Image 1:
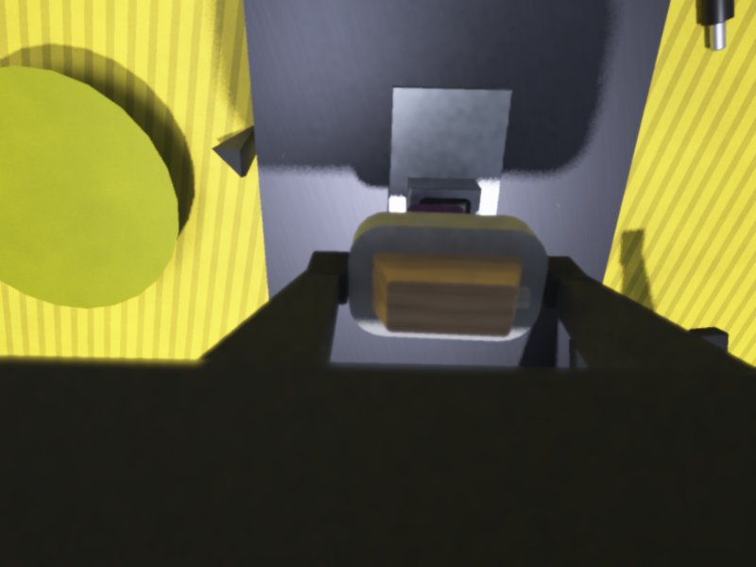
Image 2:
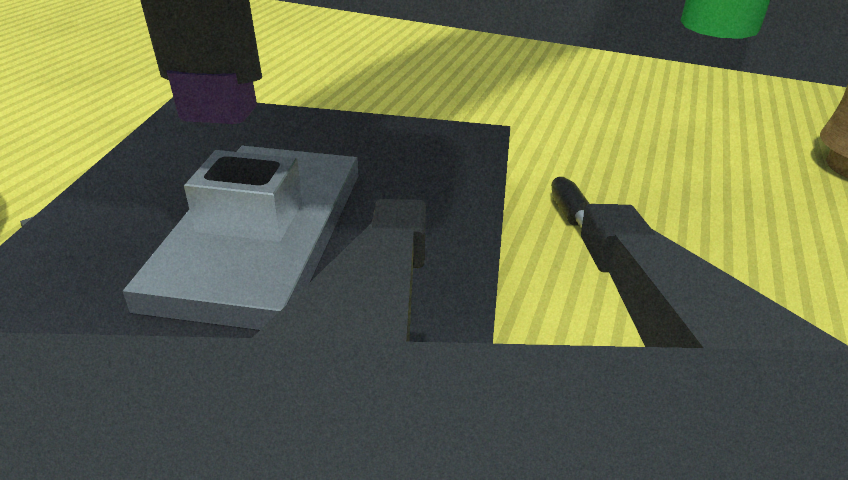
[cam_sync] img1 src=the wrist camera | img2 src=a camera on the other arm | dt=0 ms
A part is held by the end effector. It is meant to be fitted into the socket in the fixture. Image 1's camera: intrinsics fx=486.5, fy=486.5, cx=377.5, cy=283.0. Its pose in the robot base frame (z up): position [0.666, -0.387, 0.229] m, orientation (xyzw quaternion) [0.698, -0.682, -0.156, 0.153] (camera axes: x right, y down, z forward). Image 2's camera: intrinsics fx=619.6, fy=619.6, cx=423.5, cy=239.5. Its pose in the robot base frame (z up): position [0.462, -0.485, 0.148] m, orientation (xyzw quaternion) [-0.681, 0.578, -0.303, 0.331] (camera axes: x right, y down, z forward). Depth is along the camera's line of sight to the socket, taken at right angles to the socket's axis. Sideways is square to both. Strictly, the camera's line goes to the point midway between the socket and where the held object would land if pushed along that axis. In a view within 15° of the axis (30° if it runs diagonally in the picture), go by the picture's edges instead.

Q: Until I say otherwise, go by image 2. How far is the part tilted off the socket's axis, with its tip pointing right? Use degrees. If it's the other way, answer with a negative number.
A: 2
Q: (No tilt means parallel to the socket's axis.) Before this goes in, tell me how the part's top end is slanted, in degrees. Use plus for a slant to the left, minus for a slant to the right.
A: +2°
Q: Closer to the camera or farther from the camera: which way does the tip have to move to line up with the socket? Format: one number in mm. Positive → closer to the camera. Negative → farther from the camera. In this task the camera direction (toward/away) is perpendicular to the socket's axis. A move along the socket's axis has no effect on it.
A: 5
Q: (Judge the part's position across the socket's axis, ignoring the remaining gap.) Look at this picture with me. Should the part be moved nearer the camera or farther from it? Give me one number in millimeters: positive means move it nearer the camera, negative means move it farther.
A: +5 mm
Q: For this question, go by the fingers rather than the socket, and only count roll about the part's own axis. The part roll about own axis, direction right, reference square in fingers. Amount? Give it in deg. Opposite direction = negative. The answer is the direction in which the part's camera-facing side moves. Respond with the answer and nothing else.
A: 0
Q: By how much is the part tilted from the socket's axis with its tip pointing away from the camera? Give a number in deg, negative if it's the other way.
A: -1
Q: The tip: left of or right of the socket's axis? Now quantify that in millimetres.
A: 4 mm left
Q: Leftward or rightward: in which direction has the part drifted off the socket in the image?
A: Leftward
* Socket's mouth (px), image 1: [444, 216]
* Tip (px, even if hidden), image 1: [434, 223]
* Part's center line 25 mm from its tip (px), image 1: [439, 250]
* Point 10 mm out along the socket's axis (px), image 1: [447, 225]
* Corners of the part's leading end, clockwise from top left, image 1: [408, 204], [462, 206], [459, 243], [406, 241]
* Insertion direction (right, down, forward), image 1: [0.01, -0.43, 0.90]
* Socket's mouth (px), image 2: [242, 170]
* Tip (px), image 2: [219, 112]
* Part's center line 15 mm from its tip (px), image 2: [207, 60]
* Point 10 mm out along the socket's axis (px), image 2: [237, 139]
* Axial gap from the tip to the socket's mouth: 17 mm
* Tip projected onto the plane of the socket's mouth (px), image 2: [228, 164]
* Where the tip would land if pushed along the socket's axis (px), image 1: [430, 209]
